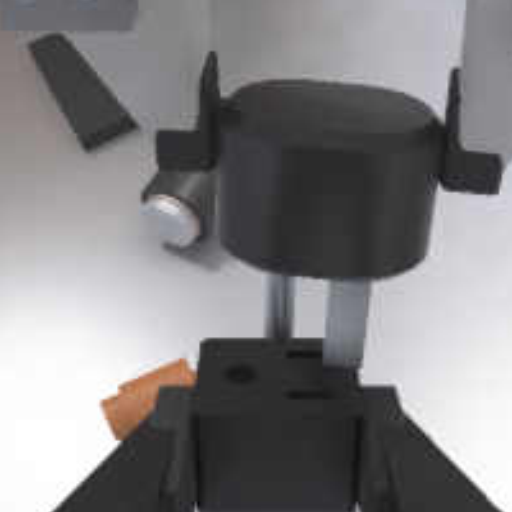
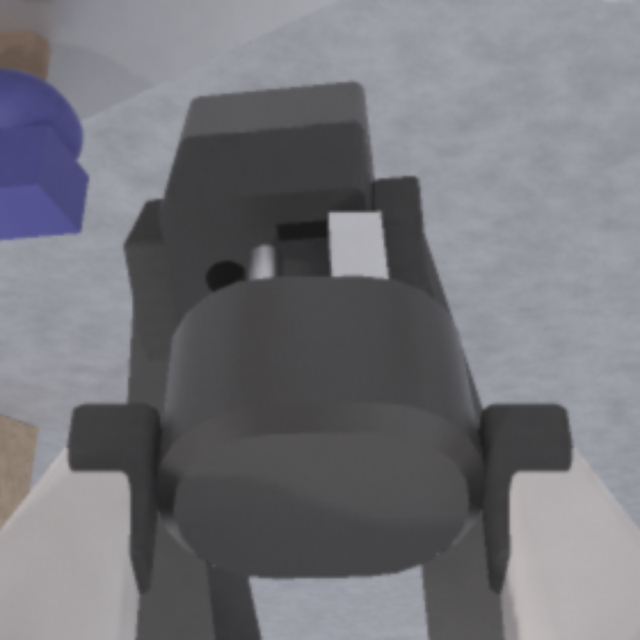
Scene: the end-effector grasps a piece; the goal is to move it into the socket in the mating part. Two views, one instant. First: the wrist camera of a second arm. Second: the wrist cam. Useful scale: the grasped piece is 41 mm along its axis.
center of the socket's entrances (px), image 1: (277, 374)
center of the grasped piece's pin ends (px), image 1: (313, 340)
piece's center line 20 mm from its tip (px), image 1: (322, 232)
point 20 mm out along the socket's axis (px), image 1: (277, 261)
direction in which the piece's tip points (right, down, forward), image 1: [-0.05, 0.77, 0.64]
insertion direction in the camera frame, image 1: [0.00, 0.82, 0.57]
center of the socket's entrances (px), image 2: (272, 275)
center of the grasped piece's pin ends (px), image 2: (312, 257)
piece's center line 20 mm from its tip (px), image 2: (316, 365)
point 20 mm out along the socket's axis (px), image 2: (261, 370)
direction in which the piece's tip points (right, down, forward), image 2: [-0.03, -0.53, 0.85]
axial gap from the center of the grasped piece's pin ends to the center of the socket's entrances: 3.7 mm
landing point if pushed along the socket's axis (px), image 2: (313, 242)
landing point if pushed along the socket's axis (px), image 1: (313, 359)
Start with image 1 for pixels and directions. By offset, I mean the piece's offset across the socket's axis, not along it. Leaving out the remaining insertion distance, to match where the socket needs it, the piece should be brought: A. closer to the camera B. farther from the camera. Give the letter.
A
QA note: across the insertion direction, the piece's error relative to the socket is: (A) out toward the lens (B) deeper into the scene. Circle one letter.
B
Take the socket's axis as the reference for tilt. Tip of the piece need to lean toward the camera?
Yes
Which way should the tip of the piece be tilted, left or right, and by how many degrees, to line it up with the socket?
Right, 3 degrees
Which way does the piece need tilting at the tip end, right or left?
Right
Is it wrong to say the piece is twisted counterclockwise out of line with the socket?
Yes
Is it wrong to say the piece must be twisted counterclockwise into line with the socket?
No
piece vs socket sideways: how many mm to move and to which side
5.8 mm, left
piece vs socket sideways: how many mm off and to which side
5.8 mm, right
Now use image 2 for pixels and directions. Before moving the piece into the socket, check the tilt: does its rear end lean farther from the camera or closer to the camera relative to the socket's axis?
farther
